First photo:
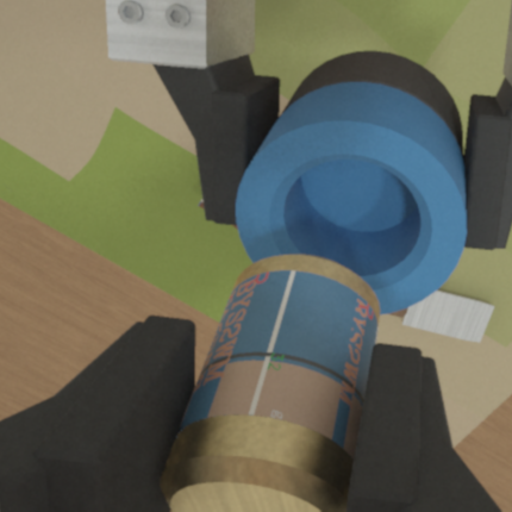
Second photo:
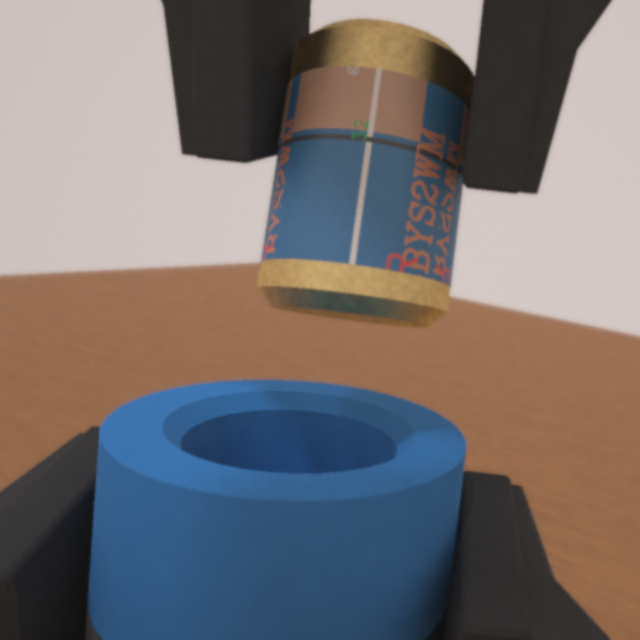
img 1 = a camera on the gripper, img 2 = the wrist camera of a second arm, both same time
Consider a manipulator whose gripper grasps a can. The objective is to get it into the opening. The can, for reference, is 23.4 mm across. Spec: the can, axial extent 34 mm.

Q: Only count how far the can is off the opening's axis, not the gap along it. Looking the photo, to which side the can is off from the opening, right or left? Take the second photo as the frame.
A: Right
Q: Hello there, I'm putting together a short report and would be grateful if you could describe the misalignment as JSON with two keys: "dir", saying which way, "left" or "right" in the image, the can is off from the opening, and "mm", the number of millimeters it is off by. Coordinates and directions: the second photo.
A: {"dir": "right", "mm": 5.4}
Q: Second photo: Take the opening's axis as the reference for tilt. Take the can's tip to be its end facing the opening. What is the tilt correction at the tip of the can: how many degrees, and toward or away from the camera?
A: 11° away from the camera
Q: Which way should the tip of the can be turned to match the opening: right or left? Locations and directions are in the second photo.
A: Right
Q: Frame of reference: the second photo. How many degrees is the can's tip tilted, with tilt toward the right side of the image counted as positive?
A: -2°
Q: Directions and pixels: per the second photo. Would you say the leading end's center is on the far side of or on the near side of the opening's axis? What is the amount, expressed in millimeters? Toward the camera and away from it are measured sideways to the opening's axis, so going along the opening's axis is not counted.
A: 4.6 mm to the far side
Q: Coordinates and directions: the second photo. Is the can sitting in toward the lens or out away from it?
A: out
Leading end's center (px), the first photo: (309, 295)
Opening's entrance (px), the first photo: (350, 227)
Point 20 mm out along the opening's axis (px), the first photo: (330, 302)
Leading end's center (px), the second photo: (351, 317)
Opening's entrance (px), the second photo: (294, 425)
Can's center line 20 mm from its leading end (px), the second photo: (373, 161)
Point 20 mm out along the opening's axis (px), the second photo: (311, 254)
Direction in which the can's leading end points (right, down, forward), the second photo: [-0.12, 0.99, -0.11]
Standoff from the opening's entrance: 12.5 mm
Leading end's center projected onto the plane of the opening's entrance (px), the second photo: (341, 415)
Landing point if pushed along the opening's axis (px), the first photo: (323, 249)
